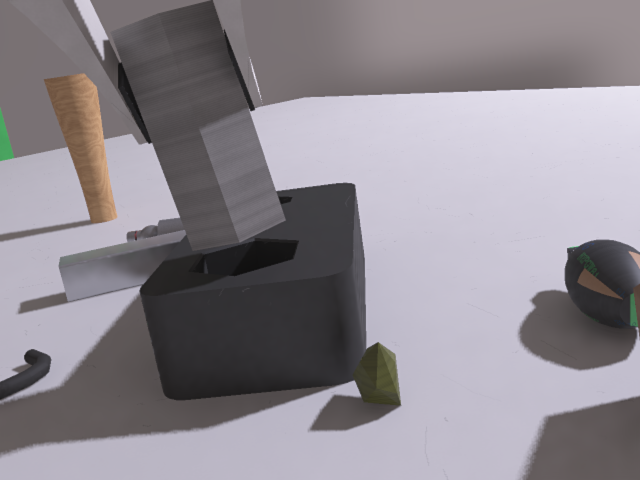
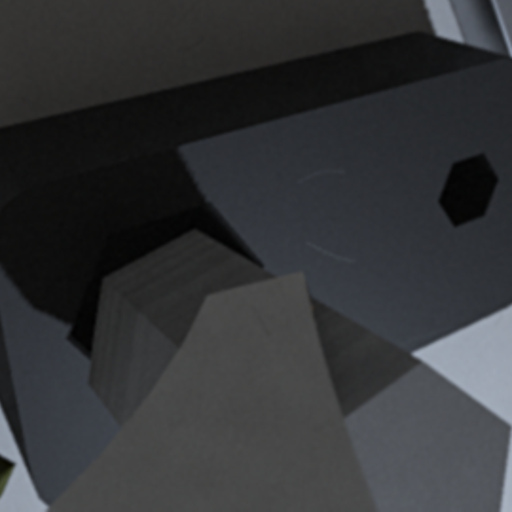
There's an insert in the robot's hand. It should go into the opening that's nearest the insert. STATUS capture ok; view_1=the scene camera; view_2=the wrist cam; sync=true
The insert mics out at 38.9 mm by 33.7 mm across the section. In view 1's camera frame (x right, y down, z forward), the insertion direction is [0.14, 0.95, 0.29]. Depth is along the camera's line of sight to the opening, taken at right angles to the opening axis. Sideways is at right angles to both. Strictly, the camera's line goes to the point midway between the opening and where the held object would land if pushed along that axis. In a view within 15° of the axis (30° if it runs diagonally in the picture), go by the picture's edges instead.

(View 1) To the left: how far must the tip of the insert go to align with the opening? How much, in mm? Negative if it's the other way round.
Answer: -0.5

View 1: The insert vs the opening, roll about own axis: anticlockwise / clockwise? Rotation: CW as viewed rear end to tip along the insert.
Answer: anticlockwise

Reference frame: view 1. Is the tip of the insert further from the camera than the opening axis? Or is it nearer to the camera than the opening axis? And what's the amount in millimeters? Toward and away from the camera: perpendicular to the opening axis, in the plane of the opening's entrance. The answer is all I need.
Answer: nearer, 2.4 mm

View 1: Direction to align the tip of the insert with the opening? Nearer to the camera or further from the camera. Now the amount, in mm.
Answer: further, 2.4 mm

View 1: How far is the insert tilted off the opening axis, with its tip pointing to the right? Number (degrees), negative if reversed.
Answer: 9

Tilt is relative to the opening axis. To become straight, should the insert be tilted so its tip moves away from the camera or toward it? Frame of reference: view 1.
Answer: It should be tilted so its tip moves away from the camera.
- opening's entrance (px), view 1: [245, 255]
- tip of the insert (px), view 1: [239, 229]
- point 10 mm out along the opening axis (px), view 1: [240, 229]
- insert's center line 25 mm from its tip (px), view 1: [215, 163]
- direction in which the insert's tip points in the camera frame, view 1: [0.29, 0.92, 0.27]
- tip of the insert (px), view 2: [180, 327]
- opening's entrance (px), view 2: [171, 299]
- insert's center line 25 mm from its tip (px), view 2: [233, 372]
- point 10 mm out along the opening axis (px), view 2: [190, 320]
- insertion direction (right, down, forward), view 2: [-0.56, -0.20, 0.81]
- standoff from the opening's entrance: 10.9 mm
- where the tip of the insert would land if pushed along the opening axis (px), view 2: [160, 303]
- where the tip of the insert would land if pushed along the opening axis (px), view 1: [244, 257]

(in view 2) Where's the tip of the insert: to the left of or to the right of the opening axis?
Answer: left
